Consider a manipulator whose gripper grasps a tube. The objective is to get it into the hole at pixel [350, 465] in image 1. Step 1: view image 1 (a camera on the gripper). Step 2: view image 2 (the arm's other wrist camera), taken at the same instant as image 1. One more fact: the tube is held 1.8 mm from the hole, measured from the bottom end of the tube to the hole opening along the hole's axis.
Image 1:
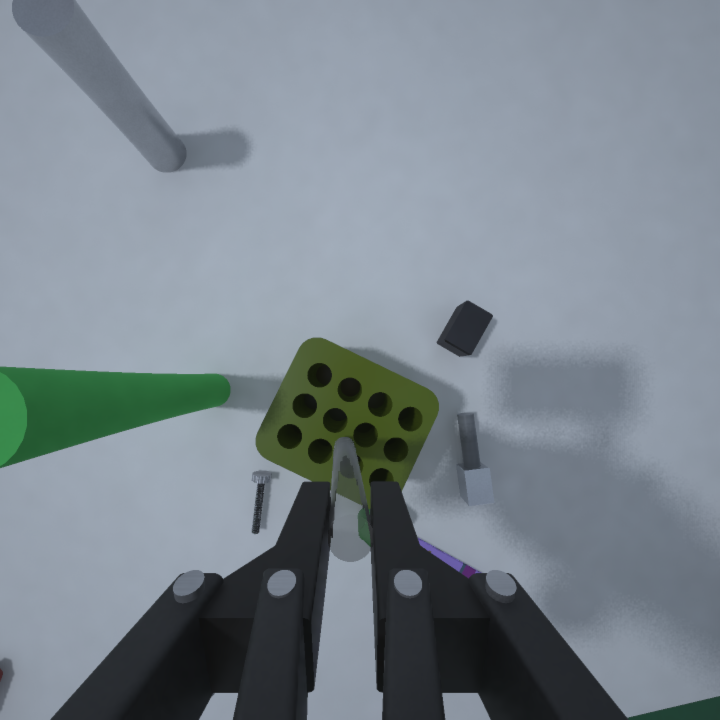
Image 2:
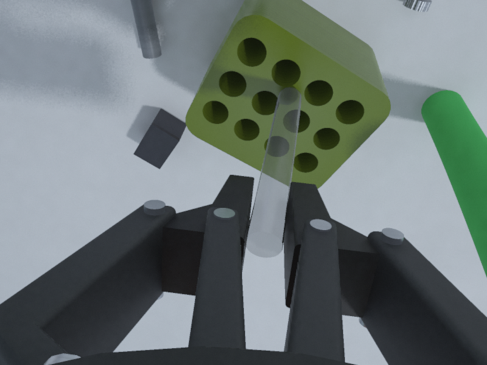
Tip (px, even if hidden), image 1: (344, 446)
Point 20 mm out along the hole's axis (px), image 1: (350, 479)
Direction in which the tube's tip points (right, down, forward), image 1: [-0.06, 0.04, 1.00]
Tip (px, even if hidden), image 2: (290, 97)
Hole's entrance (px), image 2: (285, 73)
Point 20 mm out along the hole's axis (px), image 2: (283, 95)
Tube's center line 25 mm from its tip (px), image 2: (284, 127)
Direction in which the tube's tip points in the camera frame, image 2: [0.17, -0.62, 0.76]
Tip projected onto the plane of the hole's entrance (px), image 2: (290, 95)
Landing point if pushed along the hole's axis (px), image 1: (344, 445)
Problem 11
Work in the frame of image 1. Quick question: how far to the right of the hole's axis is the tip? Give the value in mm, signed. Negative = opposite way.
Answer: -3.1
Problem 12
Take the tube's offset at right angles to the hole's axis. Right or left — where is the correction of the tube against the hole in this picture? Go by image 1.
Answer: Right
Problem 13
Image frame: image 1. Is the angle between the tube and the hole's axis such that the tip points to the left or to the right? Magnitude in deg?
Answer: 2.4° left
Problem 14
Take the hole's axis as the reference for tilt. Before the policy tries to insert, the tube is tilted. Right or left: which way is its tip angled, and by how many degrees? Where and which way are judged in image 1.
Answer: Left, 2.4 degrees
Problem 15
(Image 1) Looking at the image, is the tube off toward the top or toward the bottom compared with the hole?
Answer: It's off toward the top of the image.
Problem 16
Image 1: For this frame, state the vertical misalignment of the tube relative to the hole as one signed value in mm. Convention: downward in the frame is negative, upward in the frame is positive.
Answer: +9.7 mm
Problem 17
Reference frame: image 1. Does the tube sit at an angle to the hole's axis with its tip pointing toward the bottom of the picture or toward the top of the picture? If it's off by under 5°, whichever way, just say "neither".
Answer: neither
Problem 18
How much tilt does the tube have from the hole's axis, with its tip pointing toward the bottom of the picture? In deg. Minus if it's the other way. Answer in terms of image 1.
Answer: -0.1
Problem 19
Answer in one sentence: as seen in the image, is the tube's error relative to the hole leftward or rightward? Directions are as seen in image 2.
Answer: Its error is rightward.
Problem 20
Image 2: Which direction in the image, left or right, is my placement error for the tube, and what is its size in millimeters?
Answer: Right, 2.7 mm
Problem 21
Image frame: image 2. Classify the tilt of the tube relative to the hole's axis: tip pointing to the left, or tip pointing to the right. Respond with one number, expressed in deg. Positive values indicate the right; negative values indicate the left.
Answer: 2.4
